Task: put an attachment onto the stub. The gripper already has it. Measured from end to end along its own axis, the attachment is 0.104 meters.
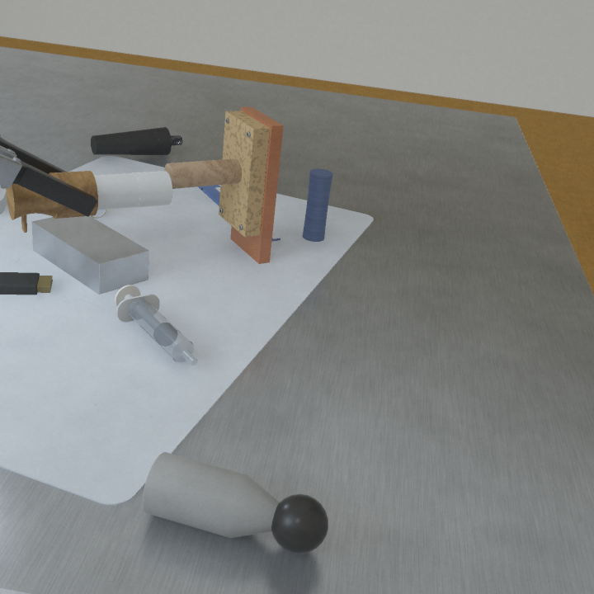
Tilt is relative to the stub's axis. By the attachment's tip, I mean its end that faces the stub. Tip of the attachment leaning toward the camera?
Yes

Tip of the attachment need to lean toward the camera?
No

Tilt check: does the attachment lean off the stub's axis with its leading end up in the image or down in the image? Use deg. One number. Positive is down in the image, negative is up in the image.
1

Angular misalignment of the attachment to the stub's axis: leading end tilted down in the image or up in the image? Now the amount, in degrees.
down, 1 deg
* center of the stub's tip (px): (168, 176)
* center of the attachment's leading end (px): (166, 188)
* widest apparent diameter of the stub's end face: 26 px
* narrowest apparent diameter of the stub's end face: 9 px
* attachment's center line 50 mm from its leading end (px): (95, 193)
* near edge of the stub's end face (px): (173, 175)
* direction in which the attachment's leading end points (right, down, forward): [0.88, -0.13, 0.46]
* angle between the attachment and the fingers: 31 deg
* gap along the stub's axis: 1.6 mm
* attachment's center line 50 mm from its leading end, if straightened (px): (95, 194)
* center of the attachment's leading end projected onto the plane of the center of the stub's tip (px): (168, 187)
